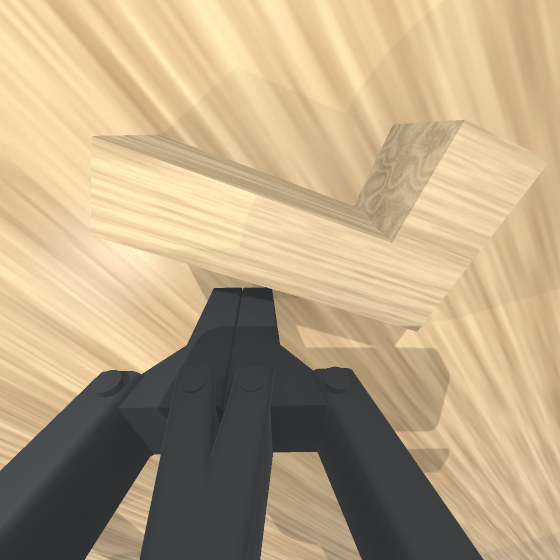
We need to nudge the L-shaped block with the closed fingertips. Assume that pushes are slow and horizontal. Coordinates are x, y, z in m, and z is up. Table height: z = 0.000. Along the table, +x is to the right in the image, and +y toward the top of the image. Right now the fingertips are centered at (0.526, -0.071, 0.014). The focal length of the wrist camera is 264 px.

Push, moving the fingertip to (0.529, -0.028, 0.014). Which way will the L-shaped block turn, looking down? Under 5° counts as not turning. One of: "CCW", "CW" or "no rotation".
CW
